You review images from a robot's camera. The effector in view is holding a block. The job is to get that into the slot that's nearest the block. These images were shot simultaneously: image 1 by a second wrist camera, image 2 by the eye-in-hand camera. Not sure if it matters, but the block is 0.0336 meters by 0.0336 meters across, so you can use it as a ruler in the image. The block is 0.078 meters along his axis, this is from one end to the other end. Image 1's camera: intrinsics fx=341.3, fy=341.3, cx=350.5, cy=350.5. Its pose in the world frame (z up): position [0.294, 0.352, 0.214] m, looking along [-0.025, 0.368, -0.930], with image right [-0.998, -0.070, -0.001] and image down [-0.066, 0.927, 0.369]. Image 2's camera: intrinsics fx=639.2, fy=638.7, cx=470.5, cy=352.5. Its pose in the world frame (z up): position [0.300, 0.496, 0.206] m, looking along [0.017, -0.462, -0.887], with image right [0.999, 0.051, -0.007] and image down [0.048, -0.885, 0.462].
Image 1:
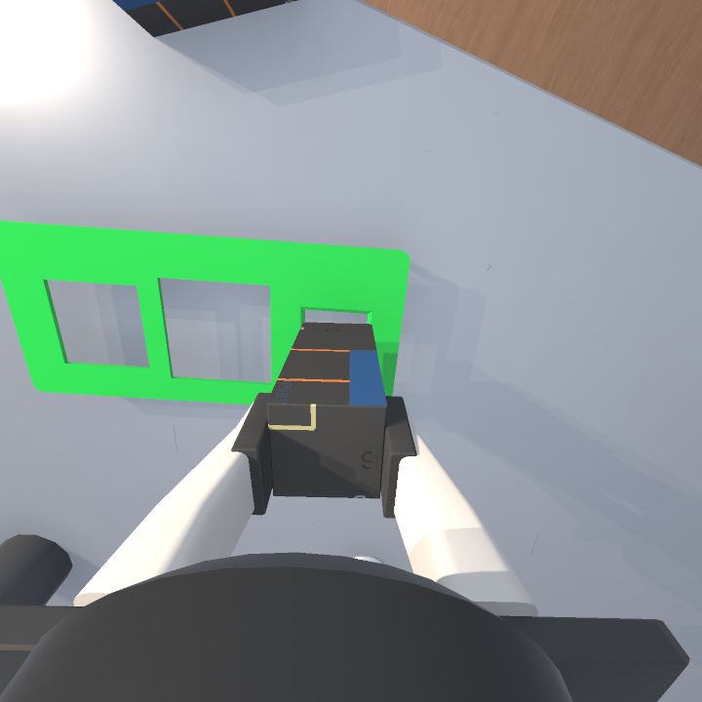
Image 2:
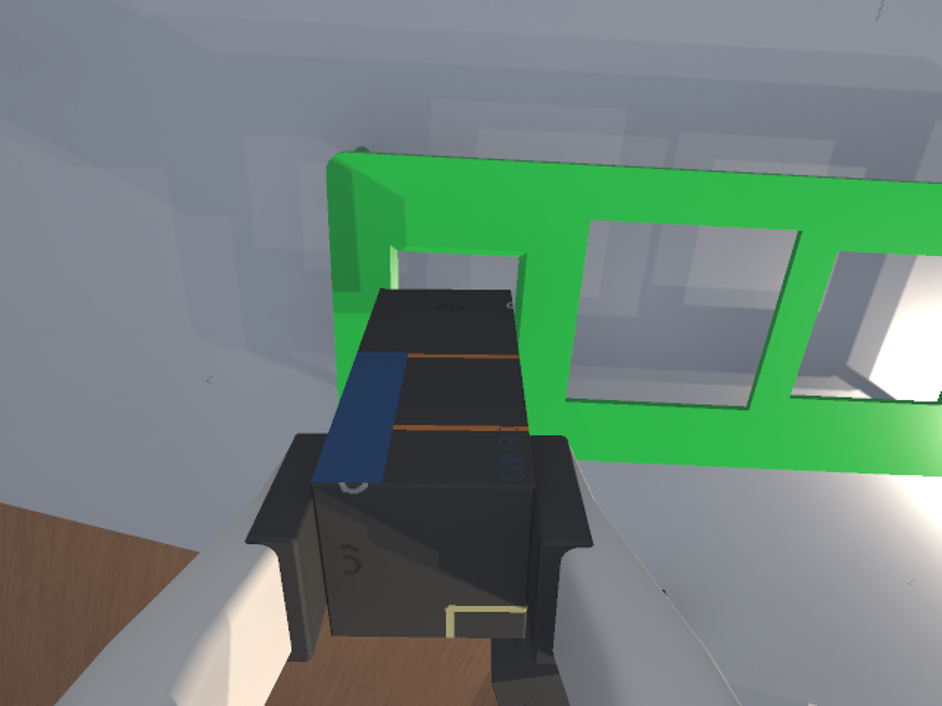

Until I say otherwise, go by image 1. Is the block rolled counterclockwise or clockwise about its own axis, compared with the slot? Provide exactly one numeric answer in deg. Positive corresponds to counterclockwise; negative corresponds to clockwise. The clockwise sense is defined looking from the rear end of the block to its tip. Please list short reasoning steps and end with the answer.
Across its tip, its midline runs from [304, 353] to [369, 355]
Matched to the slot, that would run from [304, 352] to [369, 356]
So it's rolled about 2° counterclockwise
Final answer: +2
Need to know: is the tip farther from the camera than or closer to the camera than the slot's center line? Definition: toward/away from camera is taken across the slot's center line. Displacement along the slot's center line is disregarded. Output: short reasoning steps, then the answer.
Image 1: tip at [337, 354], slot at [334, 342]
Image 2: tip at [446, 346], slot at [456, 311]
Let g be the gap along the axis, d the offset away from image 1's camera, and s the offset to the right in image 1
s ≈ 2.0 mm
In image 1 it looks 6.0 mm out along the axis: 0.35 g + 0.94 d - 0.01 s = 6.0
In image 2 it looks 9.7 mm out along the axis: 0.4 g - 0.91 d - 0.03 s = 9.7
Solving: g = 21.1 mm, d = -1.5 mm
Final answer: closer
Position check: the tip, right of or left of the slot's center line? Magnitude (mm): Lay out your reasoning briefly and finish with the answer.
Tip at [337, 354], slot at [334, 342]
Gap along the axis ≈ 21.1 mm
Pushed straight in, it lands at [338, 340]
Its miss has a component of 3.5 px right
Scale that way ≈ 1.77 px/mm
Offset = 3.5 / 1.77 = 2.0 mm
Final answer: right, 2.0 mm
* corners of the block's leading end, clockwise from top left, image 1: [304, 322], [370, 324], [367, 384], [305, 382]
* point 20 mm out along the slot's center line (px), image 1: [333, 355]
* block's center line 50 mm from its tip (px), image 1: [331, 405]
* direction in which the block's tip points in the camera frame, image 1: [0.00, -0.37, 0.93]
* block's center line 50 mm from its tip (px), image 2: [435, 460]
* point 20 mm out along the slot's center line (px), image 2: [454, 341]
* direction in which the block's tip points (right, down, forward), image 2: [0.01, -0.46, 0.89]
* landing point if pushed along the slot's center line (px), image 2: [449, 314]
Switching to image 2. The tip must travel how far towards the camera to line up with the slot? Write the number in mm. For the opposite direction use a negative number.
+1.3
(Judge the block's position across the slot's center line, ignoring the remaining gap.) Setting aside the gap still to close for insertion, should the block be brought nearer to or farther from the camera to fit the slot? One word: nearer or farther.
nearer
